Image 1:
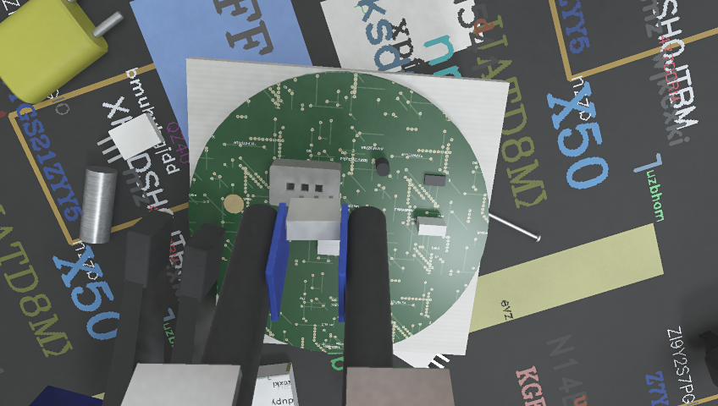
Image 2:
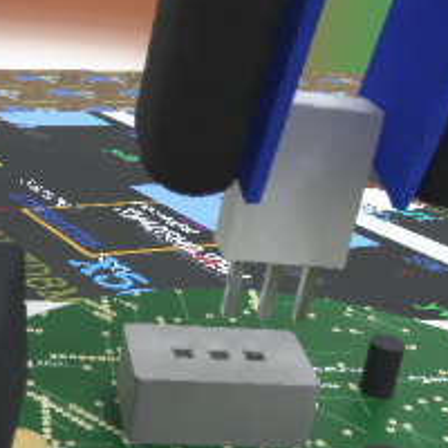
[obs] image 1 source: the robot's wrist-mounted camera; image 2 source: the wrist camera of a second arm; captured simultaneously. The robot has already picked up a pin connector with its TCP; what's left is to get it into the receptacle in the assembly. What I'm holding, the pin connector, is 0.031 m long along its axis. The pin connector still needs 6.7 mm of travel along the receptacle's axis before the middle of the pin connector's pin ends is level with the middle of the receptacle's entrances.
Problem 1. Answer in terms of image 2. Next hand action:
Tilt the pin connector's rear end 3 degrees left, pivoting on its tip. Roll it 3 degrees clockwise, as seen from its rear end. Shift the pin connector 5.0 mm left. Then push it straight in.
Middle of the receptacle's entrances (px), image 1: [304, 187]
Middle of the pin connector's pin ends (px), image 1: [316, 197]
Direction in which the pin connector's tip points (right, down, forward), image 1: [-0.05, -0.33, 0.94]
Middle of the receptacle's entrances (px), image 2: [218, 353]
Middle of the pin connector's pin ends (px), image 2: [263, 316]
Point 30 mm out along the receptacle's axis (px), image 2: [253, 147]
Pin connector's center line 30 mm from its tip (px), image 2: [313, 103]
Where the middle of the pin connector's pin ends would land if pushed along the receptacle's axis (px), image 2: [255, 359]
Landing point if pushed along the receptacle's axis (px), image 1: [317, 191]
